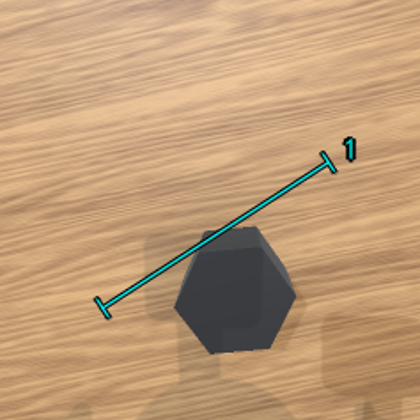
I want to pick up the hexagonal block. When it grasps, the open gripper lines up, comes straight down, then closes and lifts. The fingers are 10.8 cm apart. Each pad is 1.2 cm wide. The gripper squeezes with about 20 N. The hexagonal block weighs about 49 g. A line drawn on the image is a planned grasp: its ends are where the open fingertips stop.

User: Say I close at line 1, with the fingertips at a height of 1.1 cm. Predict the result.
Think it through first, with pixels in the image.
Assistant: Open fingertips: (102, 308) and (328, 162)
Way in: clear.
The fingers overlap it by 3.3 cm from their tips.
They meet a corner or a slope.
That's too steep for friction to hold.
Answer: It slips out as the fingers close.
